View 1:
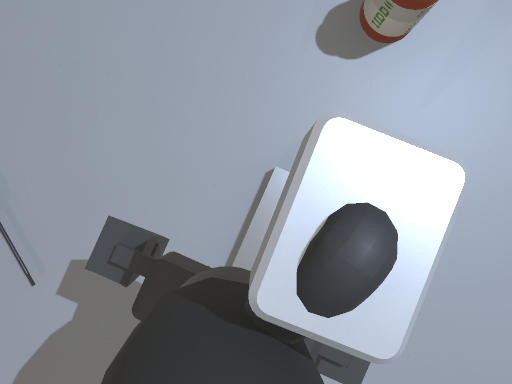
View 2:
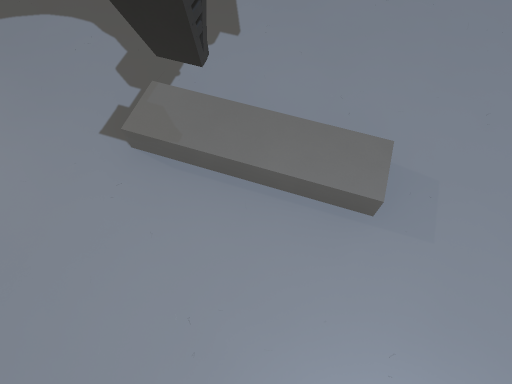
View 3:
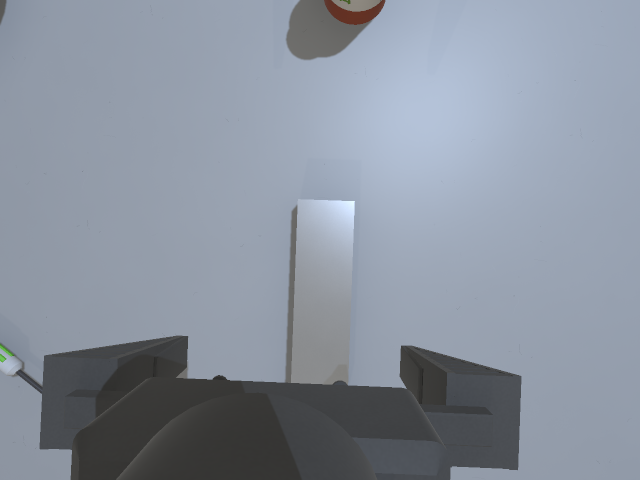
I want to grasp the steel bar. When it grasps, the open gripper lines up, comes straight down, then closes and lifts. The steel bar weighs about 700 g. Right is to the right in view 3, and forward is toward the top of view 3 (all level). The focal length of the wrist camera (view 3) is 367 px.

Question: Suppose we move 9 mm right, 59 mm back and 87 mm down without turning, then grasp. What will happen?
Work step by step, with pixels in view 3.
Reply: Open fingertips: [247, 401] and [385, 407]
Their height above the table: 8 mm
Way in: clear.
The fingers overlap it by 9 mm from their tips.
Width at the pads: 37 mm
Once gripped, the pads press on it head-on.
Weight: about 700 g
Center of mass: [322, 305], 67 mm horizontally from the middle of where it's gripped
That's more twist than the pads can resist.
Answer: It swings in the fingers, since they grip too far from its center of mass.
